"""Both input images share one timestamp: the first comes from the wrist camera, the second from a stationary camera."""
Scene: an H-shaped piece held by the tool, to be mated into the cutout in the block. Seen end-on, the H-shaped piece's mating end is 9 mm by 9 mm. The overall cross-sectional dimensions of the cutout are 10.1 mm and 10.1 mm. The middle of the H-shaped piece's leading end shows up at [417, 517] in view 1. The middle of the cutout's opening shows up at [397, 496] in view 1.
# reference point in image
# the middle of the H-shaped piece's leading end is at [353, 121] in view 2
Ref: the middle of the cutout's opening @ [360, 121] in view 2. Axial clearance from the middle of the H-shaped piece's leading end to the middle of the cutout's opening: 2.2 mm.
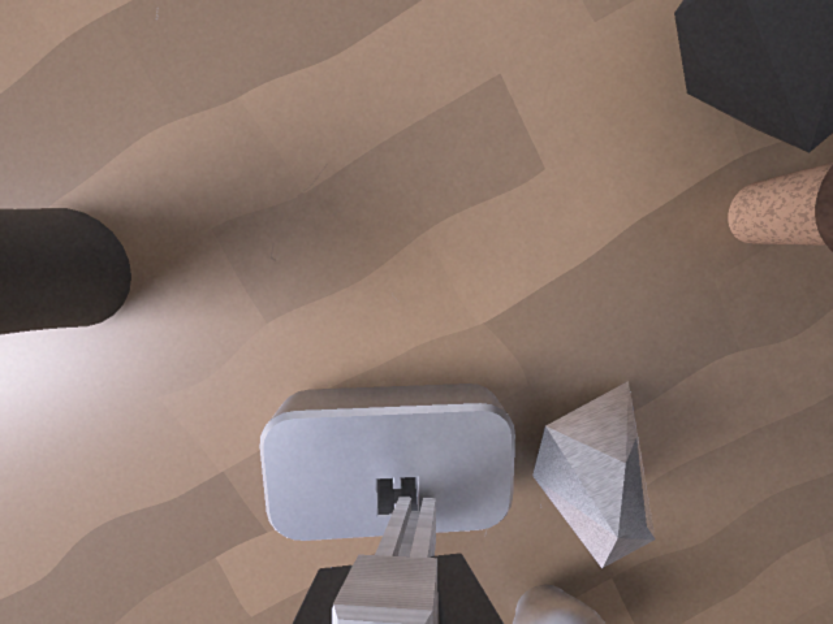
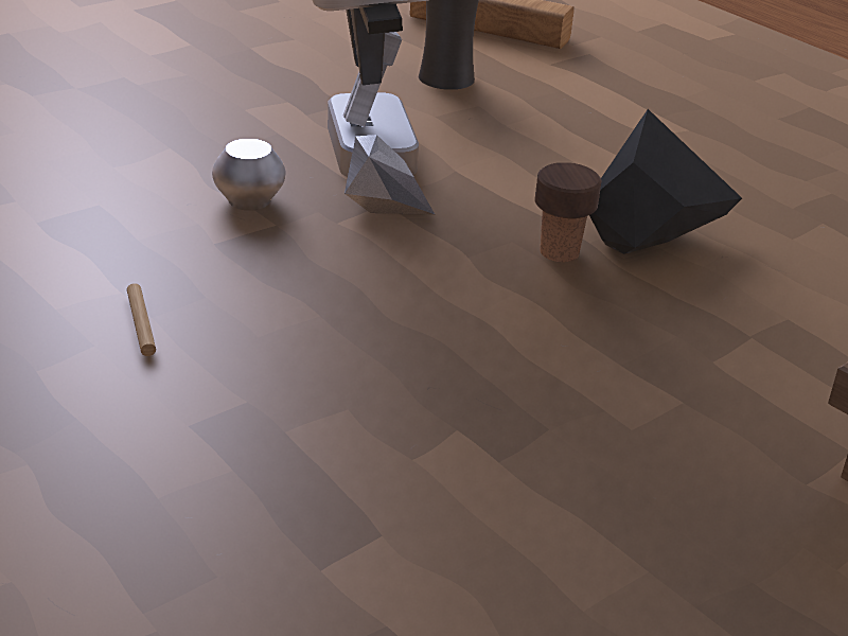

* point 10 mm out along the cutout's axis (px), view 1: [397, 529]
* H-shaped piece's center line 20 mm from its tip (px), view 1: [406, 562]
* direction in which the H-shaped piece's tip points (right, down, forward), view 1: [0.10, 0.17, 0.98]
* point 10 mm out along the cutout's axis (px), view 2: [361, 101]
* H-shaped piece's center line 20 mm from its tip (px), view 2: [368, 80]
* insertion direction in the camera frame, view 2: [-0.06, 0.83, 0.55]
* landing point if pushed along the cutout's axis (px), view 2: [353, 126]
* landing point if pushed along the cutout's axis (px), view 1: [416, 510]
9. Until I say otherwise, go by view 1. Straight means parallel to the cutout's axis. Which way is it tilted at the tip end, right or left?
right
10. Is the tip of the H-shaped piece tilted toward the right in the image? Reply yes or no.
yes
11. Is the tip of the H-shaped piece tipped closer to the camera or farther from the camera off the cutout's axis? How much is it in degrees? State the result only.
20° farther
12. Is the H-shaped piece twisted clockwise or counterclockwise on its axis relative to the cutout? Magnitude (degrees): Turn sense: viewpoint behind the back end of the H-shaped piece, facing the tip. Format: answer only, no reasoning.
0°
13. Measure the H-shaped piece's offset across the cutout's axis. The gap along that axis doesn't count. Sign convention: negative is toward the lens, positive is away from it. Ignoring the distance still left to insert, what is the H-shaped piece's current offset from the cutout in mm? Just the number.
4.2
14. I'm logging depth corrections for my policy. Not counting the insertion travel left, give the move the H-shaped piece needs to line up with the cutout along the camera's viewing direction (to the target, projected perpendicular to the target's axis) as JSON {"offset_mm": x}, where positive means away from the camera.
{"offset_mm": -4.2}
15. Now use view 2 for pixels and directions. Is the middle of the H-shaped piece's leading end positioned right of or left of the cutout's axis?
left
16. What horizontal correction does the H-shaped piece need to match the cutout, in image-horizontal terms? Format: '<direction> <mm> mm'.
right 3.3 mm
